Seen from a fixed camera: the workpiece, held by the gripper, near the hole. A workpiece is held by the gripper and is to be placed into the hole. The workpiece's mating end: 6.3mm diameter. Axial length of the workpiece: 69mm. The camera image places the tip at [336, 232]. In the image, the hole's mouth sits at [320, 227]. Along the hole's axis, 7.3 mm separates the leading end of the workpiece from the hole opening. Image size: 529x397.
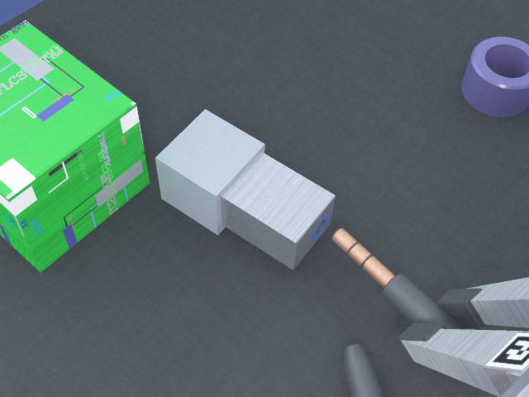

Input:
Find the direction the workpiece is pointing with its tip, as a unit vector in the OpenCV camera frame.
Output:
[-0.67, -0.63, 0.40]

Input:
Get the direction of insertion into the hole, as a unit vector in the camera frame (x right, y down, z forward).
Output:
[-0.81, -0.50, 0.31]

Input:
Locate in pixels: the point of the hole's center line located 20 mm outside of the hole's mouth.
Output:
[363, 252]

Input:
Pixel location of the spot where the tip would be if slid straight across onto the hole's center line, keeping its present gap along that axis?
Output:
[335, 236]

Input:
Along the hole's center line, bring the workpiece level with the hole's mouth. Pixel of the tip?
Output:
[320, 223]

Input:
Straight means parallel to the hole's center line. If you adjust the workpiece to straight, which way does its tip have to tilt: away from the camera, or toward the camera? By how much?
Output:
Toward the camera, 6 degrees

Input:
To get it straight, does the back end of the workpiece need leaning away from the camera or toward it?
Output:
Away from the camera

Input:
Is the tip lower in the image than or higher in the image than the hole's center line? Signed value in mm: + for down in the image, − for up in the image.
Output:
-1.2

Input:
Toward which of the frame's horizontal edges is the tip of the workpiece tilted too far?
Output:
Toward the top edge

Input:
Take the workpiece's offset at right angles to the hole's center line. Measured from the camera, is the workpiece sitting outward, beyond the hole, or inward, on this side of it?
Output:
Inward

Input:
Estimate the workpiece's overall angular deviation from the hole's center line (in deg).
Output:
12
